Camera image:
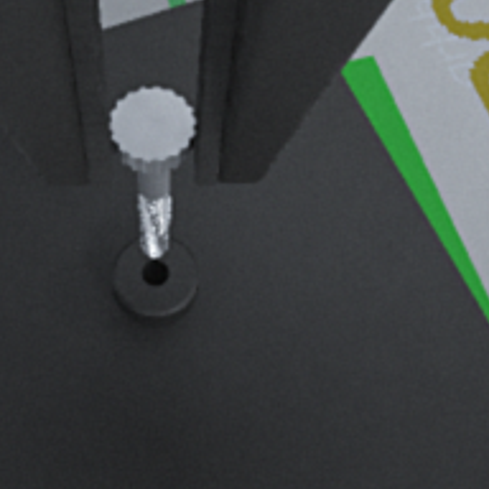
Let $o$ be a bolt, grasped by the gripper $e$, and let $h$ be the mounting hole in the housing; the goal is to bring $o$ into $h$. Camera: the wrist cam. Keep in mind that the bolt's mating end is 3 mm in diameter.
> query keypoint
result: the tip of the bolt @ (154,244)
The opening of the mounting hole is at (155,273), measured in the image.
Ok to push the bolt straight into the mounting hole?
Yes. It's lined up and straight, so slide it straight in.
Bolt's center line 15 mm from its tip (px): (153,182)
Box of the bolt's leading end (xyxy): [141, 232, 168, 257]
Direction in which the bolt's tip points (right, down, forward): [0.00, 0.49, 0.87]
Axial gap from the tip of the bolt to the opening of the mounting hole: 8 mm
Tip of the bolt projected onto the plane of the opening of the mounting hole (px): (155,272)
